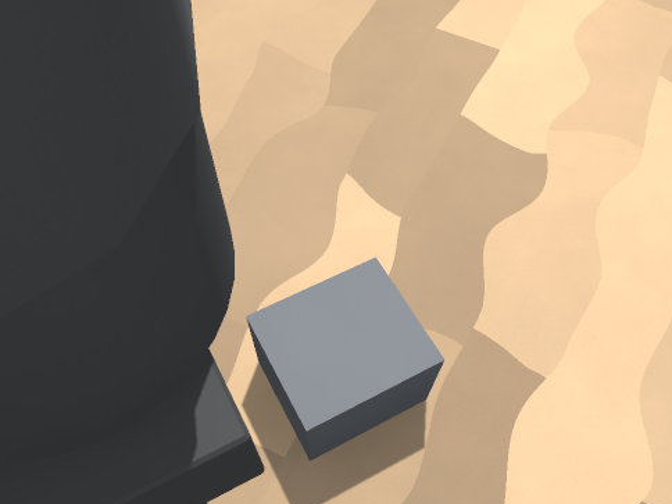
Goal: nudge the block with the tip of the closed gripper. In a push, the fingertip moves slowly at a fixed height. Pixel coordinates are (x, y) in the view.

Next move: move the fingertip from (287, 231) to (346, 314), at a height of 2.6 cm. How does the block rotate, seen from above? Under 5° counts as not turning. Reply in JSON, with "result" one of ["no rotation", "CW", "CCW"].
{"result": "CW"}
